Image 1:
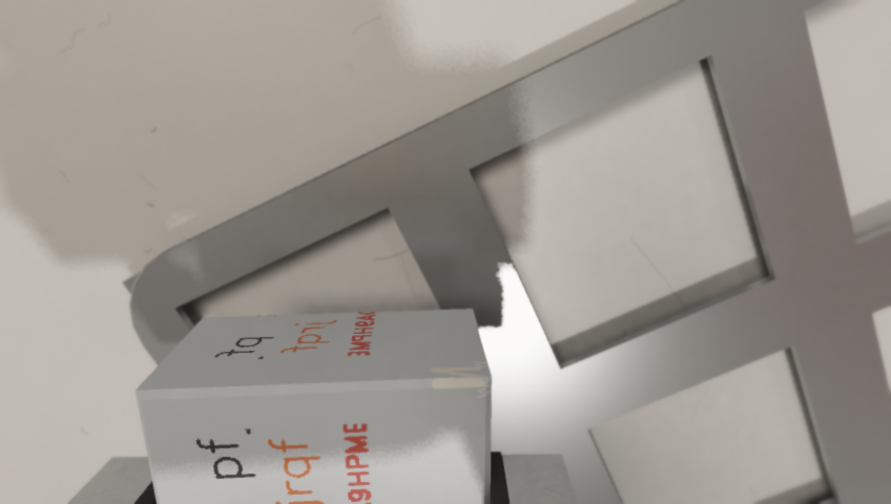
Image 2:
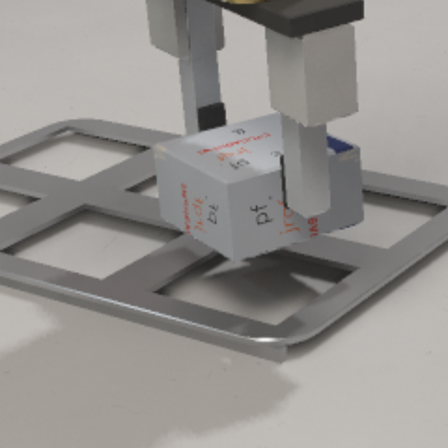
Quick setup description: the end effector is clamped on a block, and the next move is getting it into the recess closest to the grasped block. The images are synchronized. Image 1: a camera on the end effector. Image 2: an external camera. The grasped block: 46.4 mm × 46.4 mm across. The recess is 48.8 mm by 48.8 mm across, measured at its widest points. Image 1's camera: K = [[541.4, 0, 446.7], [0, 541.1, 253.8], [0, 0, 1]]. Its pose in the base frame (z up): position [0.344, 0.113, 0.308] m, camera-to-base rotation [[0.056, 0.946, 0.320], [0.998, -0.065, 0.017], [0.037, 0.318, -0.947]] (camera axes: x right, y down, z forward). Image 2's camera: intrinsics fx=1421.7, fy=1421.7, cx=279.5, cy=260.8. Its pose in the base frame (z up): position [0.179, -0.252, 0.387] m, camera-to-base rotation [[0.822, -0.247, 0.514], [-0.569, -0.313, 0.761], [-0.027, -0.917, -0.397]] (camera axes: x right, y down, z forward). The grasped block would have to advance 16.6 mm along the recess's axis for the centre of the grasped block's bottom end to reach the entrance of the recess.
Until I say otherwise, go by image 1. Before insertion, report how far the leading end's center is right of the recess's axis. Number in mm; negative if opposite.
5.5

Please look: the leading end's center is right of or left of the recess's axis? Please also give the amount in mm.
Right, 5.5 mm

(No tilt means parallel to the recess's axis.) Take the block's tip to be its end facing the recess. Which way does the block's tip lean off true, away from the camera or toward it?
Away

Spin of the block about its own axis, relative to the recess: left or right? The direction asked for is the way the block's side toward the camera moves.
Right

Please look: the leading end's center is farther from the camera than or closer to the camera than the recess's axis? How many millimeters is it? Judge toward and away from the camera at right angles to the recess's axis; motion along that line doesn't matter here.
Farther, 4.2 mm

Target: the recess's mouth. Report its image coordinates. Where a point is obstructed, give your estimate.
(338, 356)

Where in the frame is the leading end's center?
(348, 425)

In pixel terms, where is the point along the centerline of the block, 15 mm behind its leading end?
(338, 480)

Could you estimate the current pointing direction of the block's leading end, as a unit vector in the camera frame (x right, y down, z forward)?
[-0.06, -0.28, 0.96]

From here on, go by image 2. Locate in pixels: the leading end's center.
(261, 222)

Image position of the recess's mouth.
(254, 278)

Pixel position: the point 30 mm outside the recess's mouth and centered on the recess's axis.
(250, 189)

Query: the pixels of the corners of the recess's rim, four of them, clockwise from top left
(144, 290), (235, 238), (360, 267), (276, 325)

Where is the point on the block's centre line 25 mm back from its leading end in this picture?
(254, 146)

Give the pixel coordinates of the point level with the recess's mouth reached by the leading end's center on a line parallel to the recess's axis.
(262, 270)

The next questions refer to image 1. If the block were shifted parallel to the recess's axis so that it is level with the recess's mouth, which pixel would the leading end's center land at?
(358, 378)
